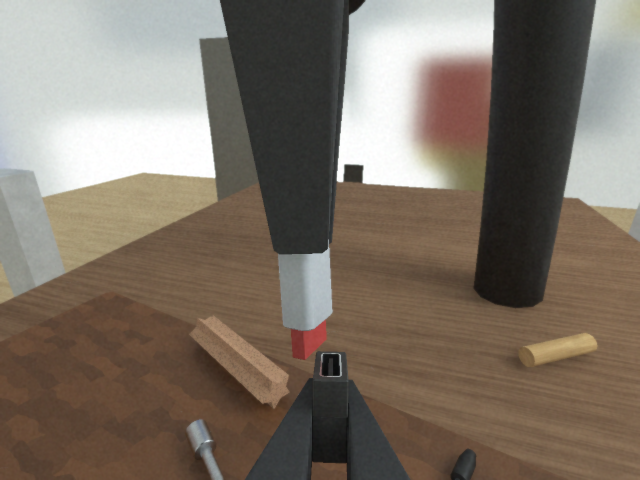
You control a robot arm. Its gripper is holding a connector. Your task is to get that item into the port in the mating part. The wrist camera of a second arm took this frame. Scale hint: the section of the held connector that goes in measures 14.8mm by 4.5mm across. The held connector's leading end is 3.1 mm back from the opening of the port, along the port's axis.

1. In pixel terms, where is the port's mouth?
[330, 364]

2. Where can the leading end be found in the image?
[310, 348]

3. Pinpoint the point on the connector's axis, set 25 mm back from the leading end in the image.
[305, 271]

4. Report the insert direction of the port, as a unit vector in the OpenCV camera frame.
[-0.01, 1.00, 0.07]

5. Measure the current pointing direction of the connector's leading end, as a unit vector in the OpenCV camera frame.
[0.05, 0.99, 0.16]

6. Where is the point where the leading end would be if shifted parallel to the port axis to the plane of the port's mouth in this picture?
[310, 357]

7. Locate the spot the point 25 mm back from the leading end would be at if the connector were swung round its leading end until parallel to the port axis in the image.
[311, 269]

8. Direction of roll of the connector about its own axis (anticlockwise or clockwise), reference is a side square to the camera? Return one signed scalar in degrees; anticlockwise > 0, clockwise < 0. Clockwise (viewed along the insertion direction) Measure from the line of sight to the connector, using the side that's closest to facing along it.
-30.4

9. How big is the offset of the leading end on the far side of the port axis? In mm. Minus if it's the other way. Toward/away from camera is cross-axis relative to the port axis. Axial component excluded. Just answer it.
4.4

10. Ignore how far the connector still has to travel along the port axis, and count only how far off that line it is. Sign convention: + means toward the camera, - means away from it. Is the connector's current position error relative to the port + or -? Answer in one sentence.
The error is -.

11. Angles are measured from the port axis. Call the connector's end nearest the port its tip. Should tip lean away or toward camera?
toward

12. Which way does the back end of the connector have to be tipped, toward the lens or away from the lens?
Away from the lens

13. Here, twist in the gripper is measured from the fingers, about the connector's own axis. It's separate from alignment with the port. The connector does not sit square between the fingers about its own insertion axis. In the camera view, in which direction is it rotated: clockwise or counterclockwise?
Clockwise

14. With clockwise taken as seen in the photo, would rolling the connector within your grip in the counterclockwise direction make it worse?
No

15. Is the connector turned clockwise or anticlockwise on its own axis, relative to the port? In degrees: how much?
clockwise, 25.1 deg

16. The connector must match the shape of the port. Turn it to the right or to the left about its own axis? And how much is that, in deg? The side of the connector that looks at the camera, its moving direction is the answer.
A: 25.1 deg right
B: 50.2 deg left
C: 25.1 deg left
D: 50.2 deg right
A

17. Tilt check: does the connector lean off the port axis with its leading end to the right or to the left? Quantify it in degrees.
right, 3.7 deg

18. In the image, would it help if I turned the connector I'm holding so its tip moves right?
No

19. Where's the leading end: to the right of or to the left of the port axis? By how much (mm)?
left, 6.4 mm

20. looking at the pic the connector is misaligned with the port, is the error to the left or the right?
to the left

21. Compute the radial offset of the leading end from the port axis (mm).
7.8 mm
